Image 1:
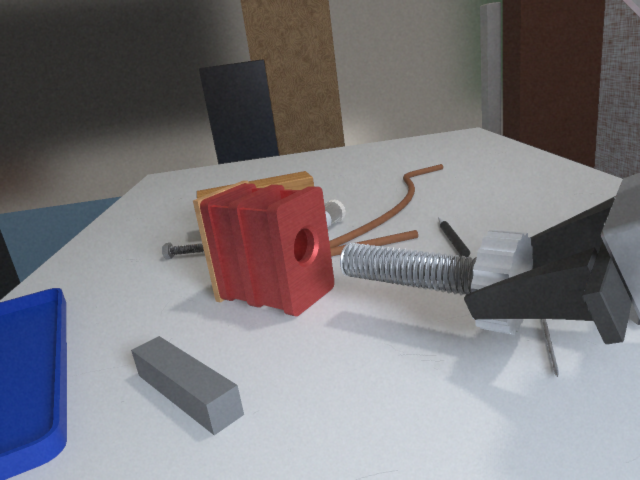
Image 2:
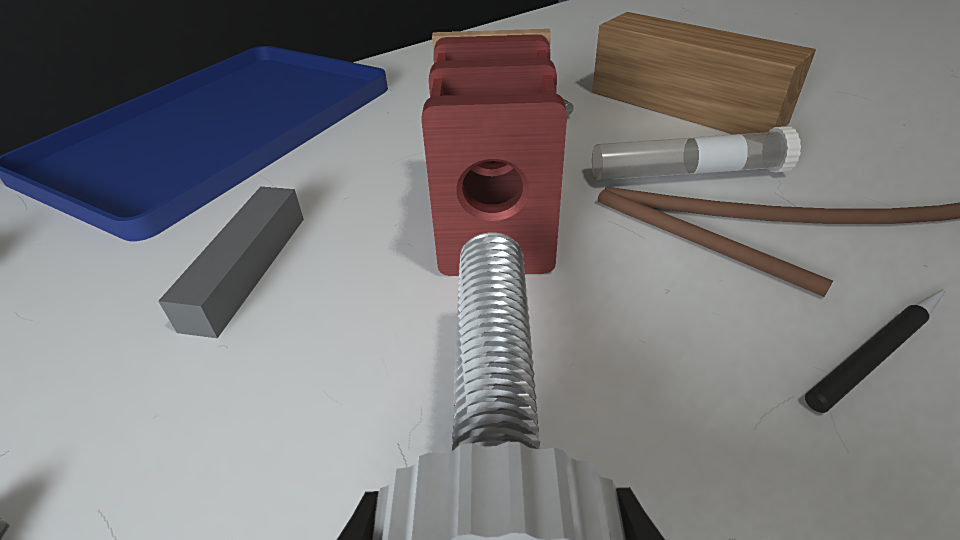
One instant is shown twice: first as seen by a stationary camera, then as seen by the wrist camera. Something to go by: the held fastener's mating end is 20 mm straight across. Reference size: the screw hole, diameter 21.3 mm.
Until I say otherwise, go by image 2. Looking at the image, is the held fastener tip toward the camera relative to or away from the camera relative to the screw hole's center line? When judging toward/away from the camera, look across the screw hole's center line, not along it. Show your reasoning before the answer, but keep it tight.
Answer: Image 2: tip at [491, 256], screw hole at [492, 191]
Image 1: tip at [348, 259], screw hole at [306, 246]
Let g be the gap along the axis, d the offset away from image 2's camera, and s the offset to the right in image 2
s ≈ -0.9 mm
In image 2 it looks 19.9 mm out along the axis: 0.54 g + 0.84 d = 19.9
In image 1 it looks 24.7 mm out along the axis: 0.81 g + 0.26 d + 0.53 s = 24.7
Solving: g = 29.6 mm, d = 4.7 mm
Final answer: away

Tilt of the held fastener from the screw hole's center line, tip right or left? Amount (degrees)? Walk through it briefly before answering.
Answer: Tip at [491, 256]
50 mm back along its center line: [494, 388]
If it were straight, that would be at [493, 388]
The difference has a component of 0.6 px right
At about 4.14 px/mm, that's 0.6 / 4.14 = 0.1 mm
Its rear end leans asin(0.1 / 50) = 0° that way
Final answer: 0 degrees
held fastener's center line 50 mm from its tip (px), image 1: [430, 271]
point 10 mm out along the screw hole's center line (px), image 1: [320, 247]
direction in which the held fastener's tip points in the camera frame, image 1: [-0.82, -0.10, 0.57]
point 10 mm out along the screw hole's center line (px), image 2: [493, 207]
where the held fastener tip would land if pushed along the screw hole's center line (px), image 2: [490, 201]
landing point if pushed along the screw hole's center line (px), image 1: [306, 253]
